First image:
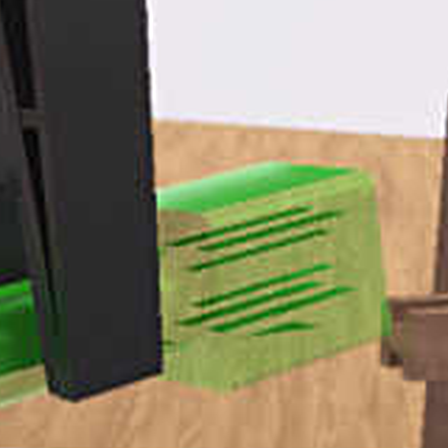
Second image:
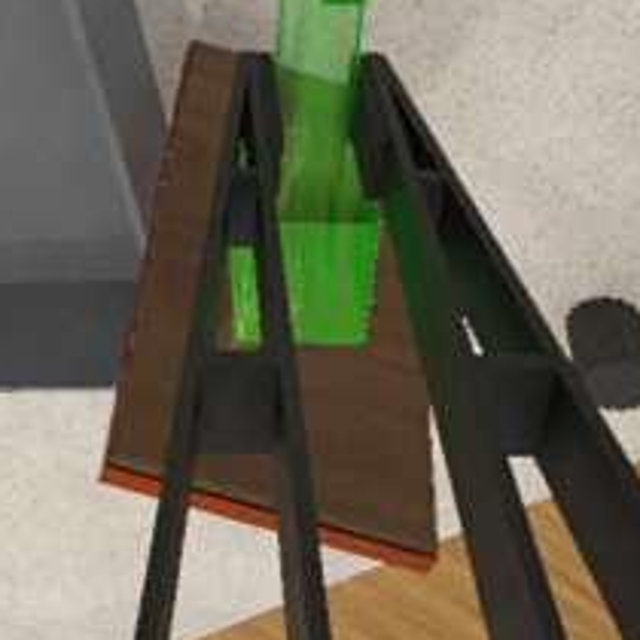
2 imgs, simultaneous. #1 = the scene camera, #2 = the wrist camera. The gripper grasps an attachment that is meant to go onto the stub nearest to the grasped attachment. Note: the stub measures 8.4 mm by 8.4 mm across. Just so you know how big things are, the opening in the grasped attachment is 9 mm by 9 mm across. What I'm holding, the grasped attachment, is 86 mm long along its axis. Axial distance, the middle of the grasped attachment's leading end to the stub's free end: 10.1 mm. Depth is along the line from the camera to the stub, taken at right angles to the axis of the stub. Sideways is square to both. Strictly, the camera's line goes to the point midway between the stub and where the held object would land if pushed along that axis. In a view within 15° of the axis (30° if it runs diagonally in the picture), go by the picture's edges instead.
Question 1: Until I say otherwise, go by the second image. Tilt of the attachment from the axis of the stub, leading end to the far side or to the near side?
near side
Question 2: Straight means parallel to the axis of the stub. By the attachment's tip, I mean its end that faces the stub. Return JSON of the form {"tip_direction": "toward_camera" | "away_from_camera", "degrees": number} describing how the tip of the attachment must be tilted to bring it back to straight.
{"tip_direction": "away_from_camera", "degrees": 2.6}
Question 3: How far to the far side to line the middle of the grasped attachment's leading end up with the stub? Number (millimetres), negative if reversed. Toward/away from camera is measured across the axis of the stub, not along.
11.6
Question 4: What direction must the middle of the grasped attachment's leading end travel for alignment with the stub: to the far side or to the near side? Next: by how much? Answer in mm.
far side, 11.6 mm
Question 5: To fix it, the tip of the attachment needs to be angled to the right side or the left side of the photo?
It needs to be angled to the left side.
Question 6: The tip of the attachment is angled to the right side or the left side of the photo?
It is angled to the right side.
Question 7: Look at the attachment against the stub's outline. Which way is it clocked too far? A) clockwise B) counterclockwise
B
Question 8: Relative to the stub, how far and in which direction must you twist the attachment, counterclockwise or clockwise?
Twist it 6.5° clockwise.
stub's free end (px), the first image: x=396, y=339
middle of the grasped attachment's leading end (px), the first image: x=328, y=247
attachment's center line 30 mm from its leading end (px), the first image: x=110, y=312
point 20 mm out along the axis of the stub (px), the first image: x=242, y=352
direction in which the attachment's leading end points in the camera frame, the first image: [0.68, -0.22, 0.70]
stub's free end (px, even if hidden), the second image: x=280, y=275
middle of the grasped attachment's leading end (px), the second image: x=294, y=296
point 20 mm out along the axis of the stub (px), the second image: x=319, y=199
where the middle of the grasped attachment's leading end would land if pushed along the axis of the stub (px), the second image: x=274, y=334
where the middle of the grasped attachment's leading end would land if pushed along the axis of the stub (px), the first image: x=405, y=243
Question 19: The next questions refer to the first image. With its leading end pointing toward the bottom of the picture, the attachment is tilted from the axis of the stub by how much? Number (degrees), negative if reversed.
-11.3
